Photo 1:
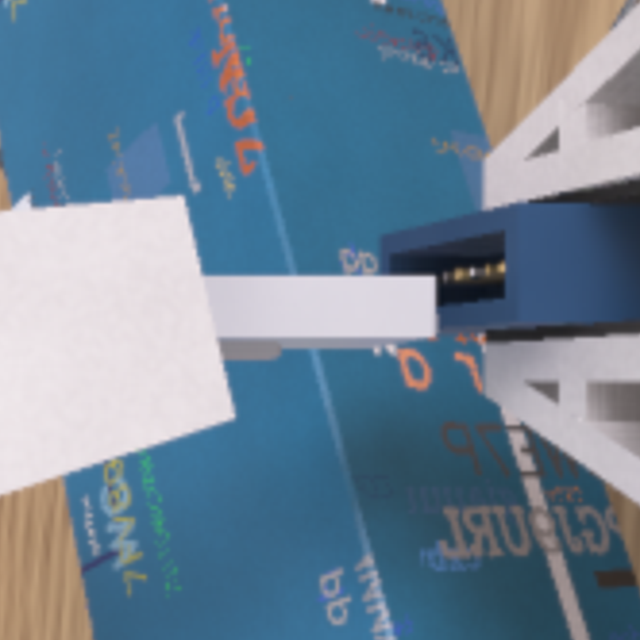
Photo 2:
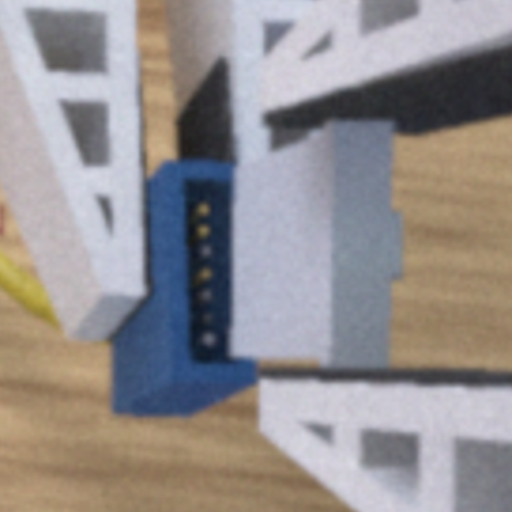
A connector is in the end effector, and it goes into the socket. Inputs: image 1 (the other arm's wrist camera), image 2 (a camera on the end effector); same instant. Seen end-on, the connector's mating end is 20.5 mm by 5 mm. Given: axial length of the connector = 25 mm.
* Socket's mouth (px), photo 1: (442, 274)
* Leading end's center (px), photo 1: (405, 314)
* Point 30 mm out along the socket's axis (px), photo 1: (113, 268)
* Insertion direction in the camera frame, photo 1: [0.98, 0.00, 0.21]
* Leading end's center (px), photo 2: (255, 262)
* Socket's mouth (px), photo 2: (211, 269)
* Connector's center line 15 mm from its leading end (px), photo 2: (313, 252)
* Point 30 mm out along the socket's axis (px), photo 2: (326, 181)
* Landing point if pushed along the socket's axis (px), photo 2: (242, 271)
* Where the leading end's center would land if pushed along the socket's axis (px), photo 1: (442, 315)
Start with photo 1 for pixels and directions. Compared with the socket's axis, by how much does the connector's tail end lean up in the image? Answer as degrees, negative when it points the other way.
-1
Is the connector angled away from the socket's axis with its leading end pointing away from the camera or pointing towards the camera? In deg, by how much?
12° towards
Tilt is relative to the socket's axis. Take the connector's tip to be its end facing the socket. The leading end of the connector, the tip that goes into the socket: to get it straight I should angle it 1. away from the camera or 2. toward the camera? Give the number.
1
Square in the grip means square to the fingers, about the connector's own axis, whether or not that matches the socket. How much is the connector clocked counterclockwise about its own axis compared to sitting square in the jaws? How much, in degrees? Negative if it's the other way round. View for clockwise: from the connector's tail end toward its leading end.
-1
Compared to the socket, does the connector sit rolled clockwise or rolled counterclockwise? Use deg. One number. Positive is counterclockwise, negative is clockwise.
1
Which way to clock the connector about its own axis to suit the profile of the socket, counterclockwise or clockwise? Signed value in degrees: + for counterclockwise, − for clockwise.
-1
